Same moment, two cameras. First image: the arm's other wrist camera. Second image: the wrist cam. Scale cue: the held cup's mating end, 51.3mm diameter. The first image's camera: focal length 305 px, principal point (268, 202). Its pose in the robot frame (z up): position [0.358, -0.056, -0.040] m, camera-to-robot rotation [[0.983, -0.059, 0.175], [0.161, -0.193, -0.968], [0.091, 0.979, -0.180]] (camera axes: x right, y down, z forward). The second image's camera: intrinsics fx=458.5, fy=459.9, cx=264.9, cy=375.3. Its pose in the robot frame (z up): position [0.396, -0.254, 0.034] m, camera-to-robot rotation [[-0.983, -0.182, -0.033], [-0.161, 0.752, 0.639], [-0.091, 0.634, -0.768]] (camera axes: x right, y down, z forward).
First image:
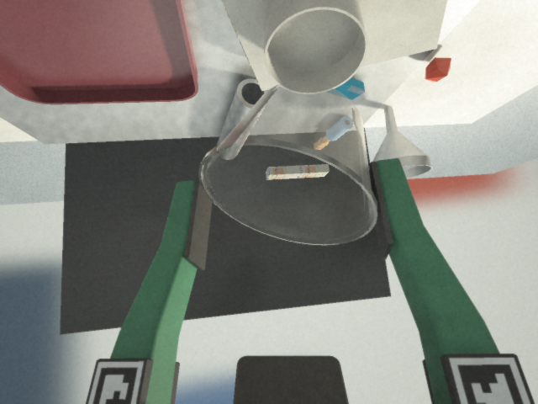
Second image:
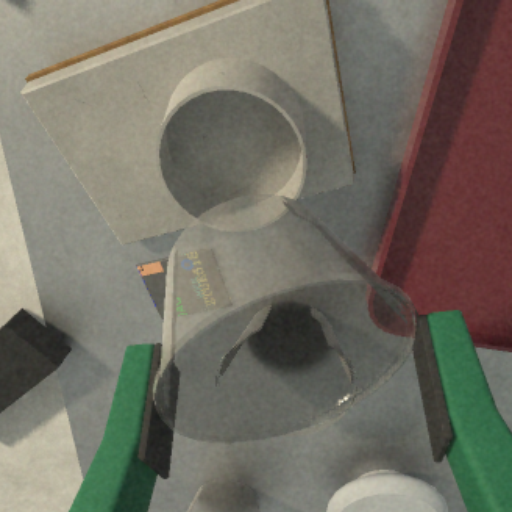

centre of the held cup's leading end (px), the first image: (307, 126)
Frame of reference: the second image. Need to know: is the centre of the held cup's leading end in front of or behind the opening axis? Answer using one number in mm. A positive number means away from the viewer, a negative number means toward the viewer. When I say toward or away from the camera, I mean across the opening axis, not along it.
3.1
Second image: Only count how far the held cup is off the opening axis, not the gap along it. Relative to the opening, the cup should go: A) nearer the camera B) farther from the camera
A
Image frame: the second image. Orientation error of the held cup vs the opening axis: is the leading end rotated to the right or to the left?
left
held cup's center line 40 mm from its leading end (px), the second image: (286, 367)
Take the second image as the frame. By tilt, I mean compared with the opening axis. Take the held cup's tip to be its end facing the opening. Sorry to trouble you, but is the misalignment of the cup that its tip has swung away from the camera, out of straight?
No
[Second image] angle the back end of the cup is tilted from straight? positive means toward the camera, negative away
-3°
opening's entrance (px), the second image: (231, 168)
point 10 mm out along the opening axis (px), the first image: (316, 70)
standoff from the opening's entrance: 50.3 mm
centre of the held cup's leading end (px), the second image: (248, 265)
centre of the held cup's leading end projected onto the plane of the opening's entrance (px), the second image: (253, 179)
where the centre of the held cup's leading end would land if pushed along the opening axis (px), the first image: (300, 51)
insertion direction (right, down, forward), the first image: [-0.02, -0.91, 0.41]
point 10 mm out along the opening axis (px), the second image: (229, 183)
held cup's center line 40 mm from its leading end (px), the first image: (285, 196)
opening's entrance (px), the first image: (315, 57)
